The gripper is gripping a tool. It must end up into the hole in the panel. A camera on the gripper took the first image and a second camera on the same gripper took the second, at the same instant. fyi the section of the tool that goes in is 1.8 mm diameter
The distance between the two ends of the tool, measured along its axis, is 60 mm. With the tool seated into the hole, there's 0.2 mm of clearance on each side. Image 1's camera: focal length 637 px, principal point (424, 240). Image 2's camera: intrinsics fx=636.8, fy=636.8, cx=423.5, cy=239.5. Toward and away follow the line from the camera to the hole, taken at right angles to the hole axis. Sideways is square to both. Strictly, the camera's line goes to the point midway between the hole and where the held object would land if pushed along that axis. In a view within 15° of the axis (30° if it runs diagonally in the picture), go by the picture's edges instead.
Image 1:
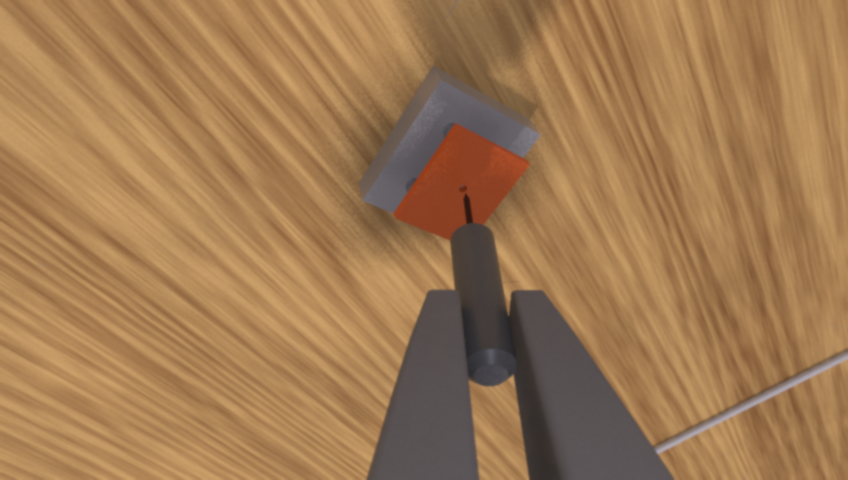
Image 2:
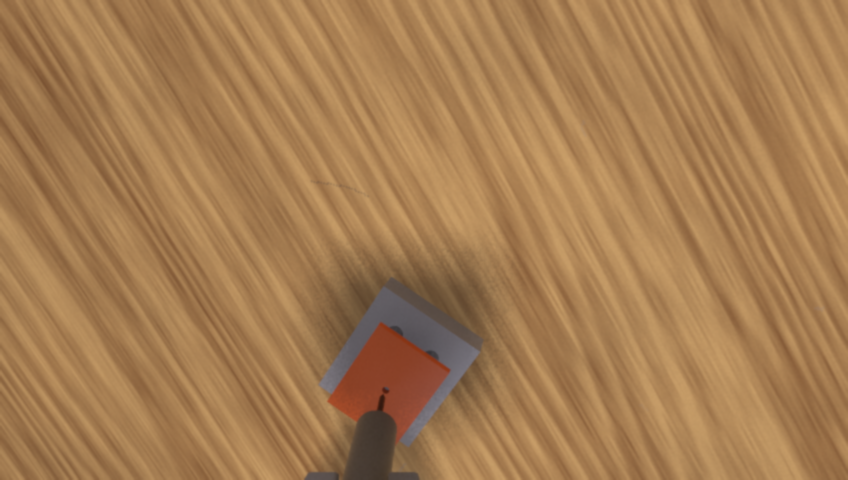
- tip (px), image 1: (465, 193)
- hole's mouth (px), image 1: (463, 188)
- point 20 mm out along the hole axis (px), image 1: (483, 233)
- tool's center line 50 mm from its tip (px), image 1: (485, 335)
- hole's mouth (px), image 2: (385, 390)
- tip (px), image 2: (383, 394)
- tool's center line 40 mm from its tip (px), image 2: (367, 476)
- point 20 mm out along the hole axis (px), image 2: (366, 426)
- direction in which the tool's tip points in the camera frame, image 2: [0.03, -0.22, 0.97]
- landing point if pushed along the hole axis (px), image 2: (385, 390)
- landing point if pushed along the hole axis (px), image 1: (463, 188)
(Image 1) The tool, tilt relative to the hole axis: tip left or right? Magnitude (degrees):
right, 10 degrees
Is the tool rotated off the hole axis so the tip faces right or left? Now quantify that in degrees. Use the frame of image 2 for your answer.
left, 8 degrees
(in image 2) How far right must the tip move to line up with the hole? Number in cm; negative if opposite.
0.01
